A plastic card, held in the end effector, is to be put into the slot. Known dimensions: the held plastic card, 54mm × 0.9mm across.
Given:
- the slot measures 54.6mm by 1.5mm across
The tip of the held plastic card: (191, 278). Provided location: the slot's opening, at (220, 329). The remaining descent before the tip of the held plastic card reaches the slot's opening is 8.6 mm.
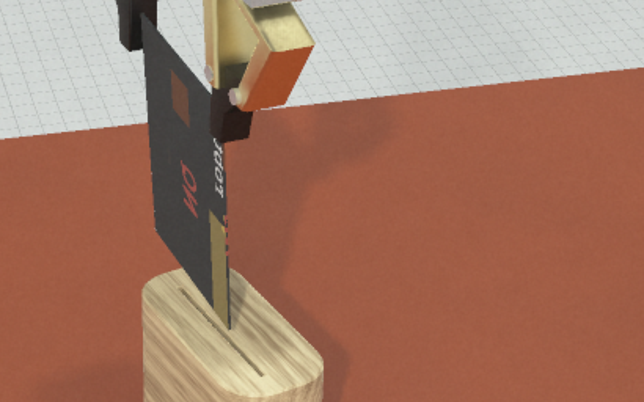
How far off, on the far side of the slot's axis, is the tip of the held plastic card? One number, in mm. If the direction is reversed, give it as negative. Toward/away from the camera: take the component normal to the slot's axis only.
15.9
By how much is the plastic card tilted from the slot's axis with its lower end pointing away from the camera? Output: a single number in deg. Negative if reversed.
8
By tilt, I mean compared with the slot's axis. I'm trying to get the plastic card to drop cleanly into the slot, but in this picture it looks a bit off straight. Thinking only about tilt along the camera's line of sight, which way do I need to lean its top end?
Away from the camera
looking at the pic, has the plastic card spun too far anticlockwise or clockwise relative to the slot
clockwise
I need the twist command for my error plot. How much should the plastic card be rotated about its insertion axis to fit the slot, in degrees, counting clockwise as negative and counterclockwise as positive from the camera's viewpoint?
2°
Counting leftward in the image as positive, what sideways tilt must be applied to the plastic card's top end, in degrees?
-2°
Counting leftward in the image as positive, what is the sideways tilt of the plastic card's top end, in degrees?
2°
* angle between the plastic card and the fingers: 10°
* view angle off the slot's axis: 55°
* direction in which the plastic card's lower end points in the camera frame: [0.01, 0.74, 0.68]
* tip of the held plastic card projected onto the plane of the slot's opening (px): (191, 301)
